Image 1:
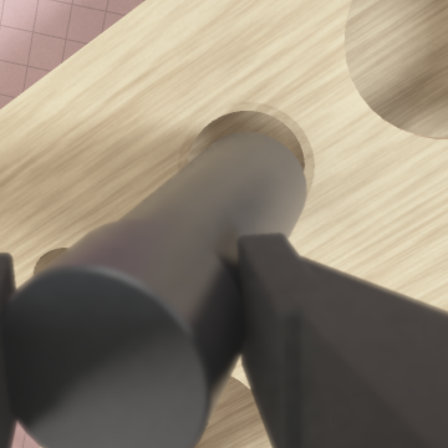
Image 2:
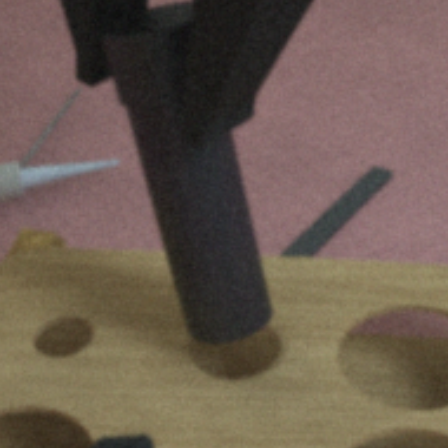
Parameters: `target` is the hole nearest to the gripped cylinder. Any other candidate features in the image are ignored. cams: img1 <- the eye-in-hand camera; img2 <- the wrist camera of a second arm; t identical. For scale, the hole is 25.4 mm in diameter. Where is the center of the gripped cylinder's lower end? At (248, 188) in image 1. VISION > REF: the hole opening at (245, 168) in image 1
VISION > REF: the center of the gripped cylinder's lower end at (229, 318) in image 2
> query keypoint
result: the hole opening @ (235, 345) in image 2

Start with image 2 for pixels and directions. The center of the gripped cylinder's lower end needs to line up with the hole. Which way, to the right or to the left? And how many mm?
Right, 0.9 mm

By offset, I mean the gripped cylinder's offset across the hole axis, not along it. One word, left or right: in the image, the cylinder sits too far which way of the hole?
left

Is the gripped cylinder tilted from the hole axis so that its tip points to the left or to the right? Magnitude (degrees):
Right, 9 degrees

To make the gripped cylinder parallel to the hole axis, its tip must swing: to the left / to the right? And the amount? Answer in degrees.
Left, 9 degrees

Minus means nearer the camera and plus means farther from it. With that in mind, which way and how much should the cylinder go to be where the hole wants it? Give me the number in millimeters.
+1.5 mm

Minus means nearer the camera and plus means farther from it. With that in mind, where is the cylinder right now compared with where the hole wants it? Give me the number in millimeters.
-1.5 mm

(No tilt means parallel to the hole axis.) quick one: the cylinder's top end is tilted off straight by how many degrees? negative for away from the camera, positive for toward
-9°

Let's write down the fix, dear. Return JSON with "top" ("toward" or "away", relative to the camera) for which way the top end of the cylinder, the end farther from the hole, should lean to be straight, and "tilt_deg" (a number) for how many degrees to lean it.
{"top": "toward", "tilt_deg": 9}

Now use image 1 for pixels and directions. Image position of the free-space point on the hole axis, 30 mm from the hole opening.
(247, 206)

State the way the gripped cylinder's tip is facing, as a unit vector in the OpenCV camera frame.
[0.38, -0.27, 0.88]

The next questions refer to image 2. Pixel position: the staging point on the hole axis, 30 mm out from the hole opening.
(229, 256)

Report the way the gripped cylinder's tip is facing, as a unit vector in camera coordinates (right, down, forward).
[0.13, 0.81, 0.57]

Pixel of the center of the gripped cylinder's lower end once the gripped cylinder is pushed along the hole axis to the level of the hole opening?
(232, 348)

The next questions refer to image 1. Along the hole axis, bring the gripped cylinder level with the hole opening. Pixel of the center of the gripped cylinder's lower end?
(247, 176)

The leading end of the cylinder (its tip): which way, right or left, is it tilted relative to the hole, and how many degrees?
Right, 13°

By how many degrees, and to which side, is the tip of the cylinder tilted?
13° to the right
